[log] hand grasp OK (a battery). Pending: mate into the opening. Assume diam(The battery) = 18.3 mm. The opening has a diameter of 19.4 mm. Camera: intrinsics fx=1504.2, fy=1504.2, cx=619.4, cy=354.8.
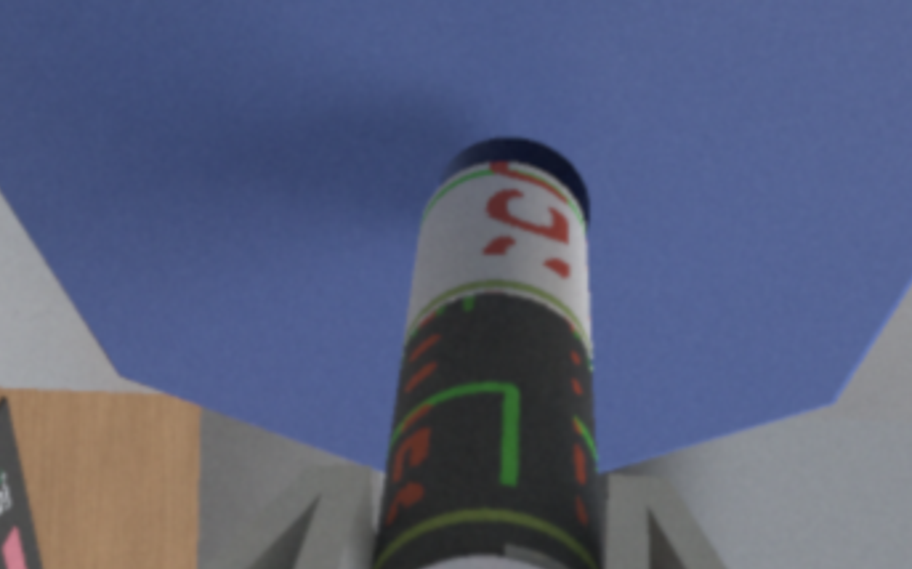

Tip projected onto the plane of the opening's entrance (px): (514, 168)

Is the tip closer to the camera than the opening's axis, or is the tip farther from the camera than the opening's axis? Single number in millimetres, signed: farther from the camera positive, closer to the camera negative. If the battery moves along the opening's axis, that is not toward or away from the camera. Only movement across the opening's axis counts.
-5.4

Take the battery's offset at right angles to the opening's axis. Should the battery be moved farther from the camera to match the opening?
Yes

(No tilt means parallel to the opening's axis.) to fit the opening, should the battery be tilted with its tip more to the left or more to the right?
right

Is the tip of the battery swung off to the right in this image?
No.
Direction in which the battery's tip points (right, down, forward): [-0.04, -0.53, 0.84]
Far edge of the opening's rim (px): (501, 276)
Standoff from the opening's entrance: 17.6 mm
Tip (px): (503, 236)
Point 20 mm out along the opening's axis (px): (499, 289)
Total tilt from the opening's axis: 3 degrees
